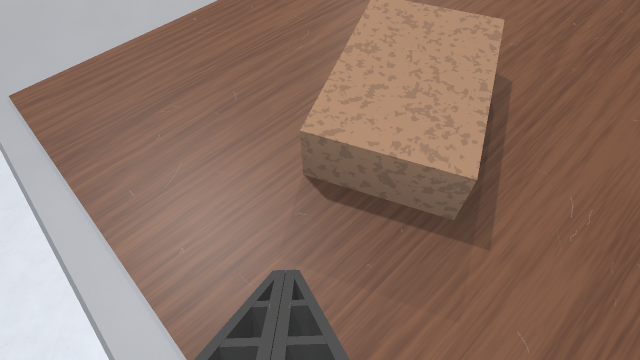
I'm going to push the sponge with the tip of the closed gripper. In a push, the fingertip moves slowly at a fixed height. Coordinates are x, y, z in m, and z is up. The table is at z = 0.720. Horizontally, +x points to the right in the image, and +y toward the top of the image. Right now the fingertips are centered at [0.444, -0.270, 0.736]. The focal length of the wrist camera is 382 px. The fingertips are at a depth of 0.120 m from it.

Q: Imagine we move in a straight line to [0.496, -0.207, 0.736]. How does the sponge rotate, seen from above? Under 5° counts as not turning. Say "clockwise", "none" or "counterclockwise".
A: counterclockwise
